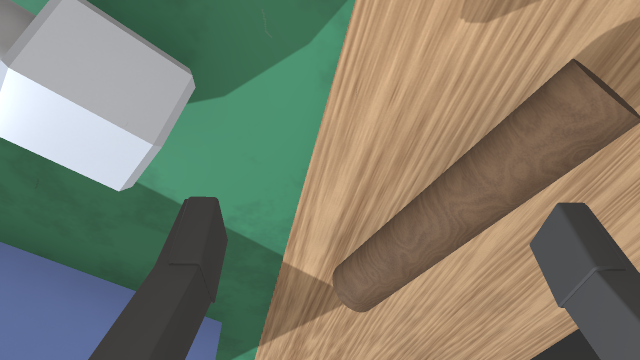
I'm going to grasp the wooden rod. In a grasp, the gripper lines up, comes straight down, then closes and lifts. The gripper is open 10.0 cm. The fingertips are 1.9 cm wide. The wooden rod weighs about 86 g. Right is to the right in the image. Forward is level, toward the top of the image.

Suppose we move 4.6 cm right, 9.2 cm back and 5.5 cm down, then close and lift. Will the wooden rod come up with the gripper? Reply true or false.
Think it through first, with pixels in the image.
Open fingertips: (346, 247) and (517, 250)
Their height above the table: 1.2 cm
Way in: clear.
The fingers overlap it by 2.2 cm from their tips.
Width at the pads: 4.5 cm
Once gripped, the pads press on it about 5° from head-on.
Weight: about 86 g
Center of mass: (448, 213), 4.3 cm horizontally from the middle of where it's gripped
The pads can hold that.
Answer: true
